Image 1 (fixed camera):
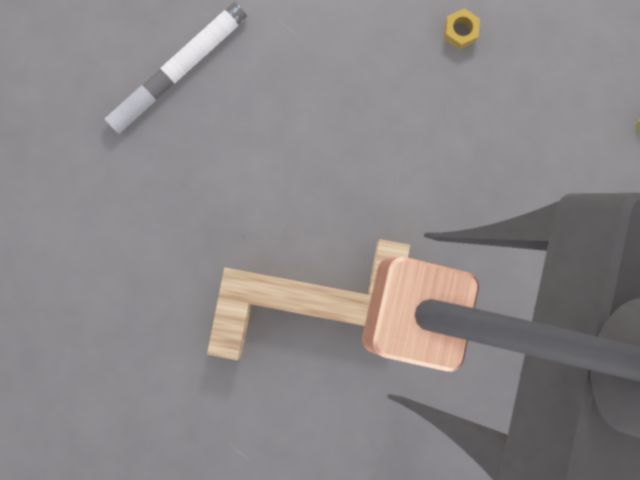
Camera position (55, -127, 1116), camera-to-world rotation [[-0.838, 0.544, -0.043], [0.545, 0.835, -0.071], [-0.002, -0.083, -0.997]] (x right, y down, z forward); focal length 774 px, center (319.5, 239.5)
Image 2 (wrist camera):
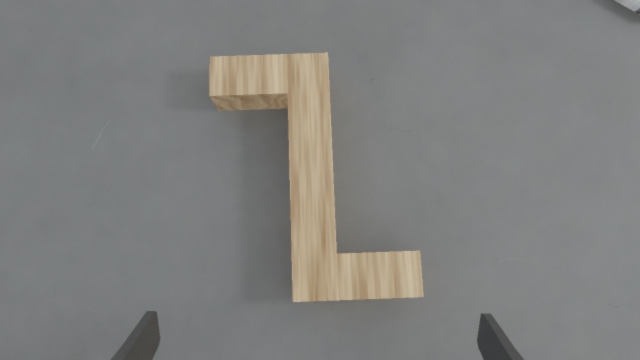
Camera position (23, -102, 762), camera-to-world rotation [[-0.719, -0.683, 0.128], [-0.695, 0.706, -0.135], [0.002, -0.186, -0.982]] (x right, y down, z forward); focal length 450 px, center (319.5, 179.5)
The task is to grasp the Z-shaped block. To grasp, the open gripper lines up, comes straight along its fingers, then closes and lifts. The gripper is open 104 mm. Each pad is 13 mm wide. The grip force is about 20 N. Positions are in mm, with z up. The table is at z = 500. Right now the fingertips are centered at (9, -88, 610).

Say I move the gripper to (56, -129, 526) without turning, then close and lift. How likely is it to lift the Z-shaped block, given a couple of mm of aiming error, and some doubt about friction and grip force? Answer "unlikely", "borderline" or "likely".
borderline
